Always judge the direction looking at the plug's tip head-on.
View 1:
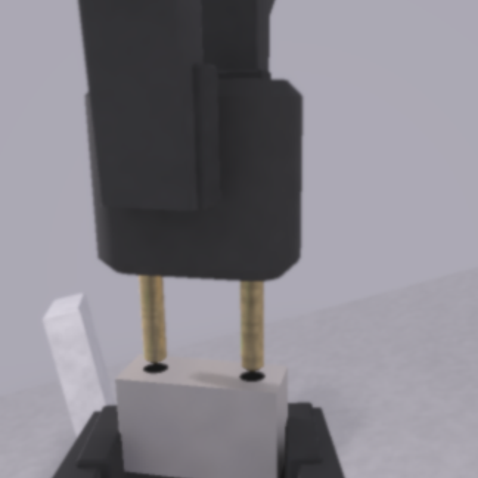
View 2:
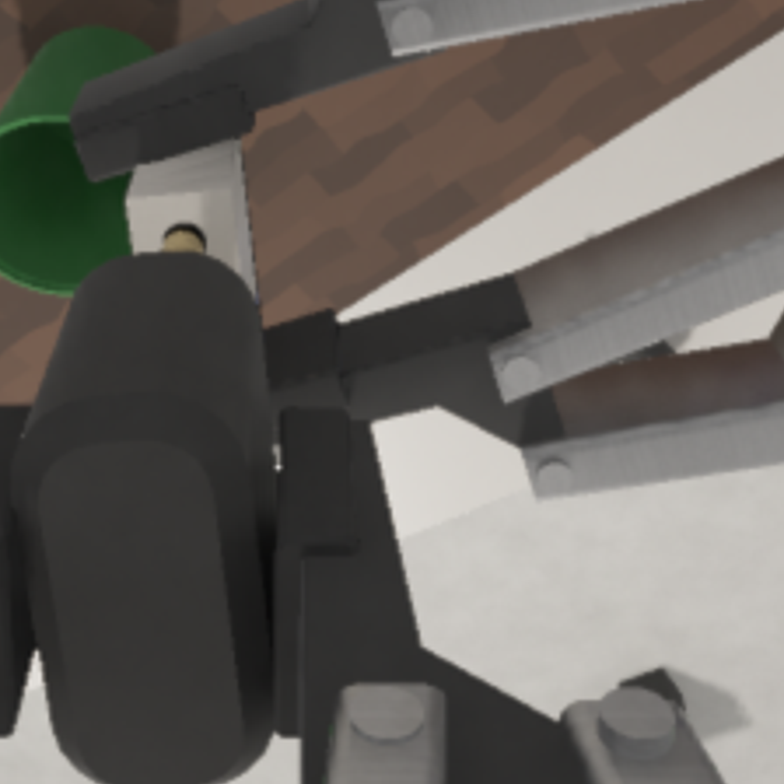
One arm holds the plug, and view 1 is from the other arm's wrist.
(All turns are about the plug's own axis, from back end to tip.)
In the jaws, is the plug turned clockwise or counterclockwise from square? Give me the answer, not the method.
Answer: clockwise
